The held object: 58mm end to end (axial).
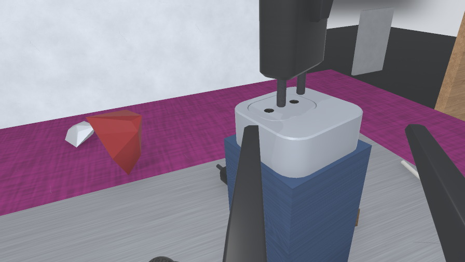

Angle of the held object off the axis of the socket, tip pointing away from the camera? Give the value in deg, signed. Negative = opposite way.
0

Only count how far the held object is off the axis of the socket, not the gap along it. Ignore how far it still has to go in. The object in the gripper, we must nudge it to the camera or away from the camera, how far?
Away from the camera, 15.9 mm.

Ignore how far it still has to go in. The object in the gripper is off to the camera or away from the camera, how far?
To the camera, 15.9 mm.

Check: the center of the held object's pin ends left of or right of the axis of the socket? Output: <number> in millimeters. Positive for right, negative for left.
4.7

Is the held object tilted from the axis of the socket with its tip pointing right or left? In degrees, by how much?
0 degrees

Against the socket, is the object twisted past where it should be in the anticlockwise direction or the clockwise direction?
anticlockwise

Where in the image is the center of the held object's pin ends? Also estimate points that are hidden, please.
[291, 99]

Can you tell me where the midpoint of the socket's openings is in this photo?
[281, 106]

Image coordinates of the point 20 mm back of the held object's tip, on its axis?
[293, 59]

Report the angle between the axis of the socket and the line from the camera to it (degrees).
66

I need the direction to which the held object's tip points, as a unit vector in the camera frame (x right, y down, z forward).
[0.05, 0.88, 0.48]

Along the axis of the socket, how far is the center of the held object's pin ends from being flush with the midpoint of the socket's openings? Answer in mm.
10.5 mm

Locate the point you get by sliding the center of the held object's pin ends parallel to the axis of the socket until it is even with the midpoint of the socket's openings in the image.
[290, 118]

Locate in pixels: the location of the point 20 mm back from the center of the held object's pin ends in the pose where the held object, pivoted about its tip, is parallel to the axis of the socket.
[293, 59]
